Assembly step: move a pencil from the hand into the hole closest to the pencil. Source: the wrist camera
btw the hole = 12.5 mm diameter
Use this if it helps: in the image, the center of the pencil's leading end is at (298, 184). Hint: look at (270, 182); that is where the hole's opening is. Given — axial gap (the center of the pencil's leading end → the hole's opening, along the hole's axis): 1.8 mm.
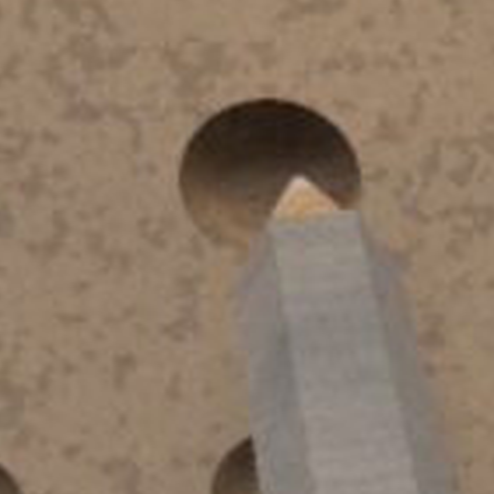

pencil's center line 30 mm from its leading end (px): (343, 419)
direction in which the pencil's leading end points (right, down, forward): [-0.17, -0.60, 0.78]
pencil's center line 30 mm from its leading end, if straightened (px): (295, 420)
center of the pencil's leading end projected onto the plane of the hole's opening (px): (299, 171)

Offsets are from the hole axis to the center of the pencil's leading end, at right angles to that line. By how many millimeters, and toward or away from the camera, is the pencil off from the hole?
0.9 mm toward the camera.

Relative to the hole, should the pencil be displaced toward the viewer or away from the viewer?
Away from the viewer

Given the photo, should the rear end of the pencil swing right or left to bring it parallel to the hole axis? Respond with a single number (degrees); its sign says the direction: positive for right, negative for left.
-5

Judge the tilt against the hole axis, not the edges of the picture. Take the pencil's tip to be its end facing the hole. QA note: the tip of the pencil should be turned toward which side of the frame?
Right

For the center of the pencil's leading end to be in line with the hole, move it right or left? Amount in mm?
left, 1.9 mm

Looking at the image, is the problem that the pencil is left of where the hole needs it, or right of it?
It's right of it.
